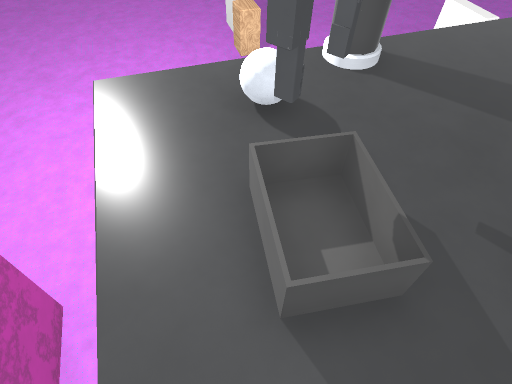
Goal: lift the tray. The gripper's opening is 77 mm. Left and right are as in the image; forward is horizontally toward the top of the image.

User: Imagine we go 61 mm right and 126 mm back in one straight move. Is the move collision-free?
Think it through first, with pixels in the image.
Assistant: Path of the gripper's tip: (314, 72) to (430, 176)
Height above the table: 105 mm to 105 mm
Nothing is in the way.
Answer: Yes
